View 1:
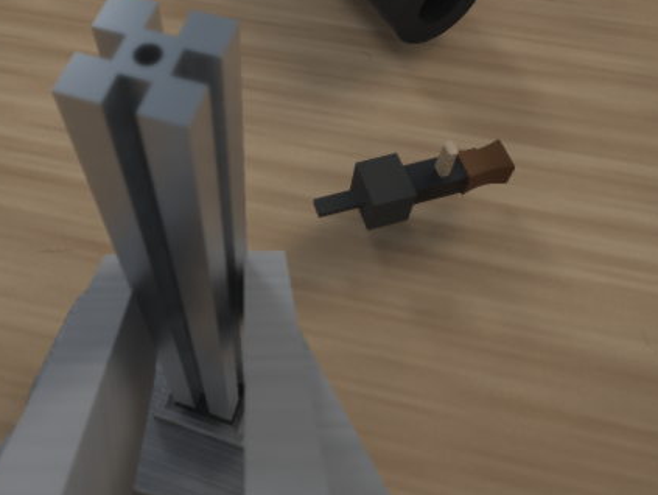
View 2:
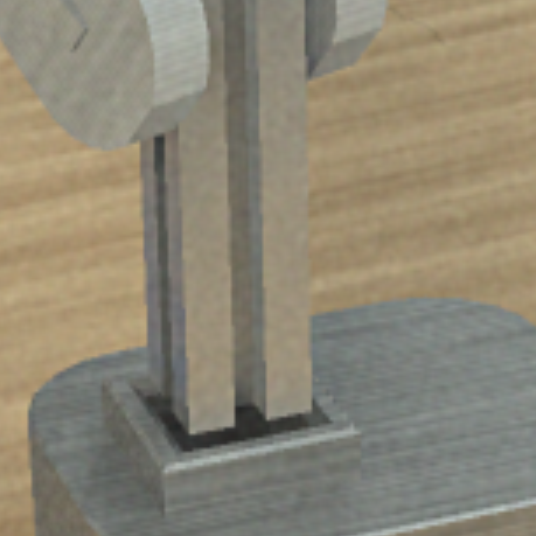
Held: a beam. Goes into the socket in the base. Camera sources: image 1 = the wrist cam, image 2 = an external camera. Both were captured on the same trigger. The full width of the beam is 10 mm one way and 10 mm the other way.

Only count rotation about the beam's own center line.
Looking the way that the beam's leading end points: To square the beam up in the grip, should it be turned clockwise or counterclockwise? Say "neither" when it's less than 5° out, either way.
counterclockwise

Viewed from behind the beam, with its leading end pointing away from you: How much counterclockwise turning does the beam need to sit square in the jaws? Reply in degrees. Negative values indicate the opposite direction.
20

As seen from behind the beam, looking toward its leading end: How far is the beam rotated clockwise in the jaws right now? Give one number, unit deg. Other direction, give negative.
20

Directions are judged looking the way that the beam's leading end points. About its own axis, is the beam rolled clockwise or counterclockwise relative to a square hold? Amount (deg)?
20° clockwise
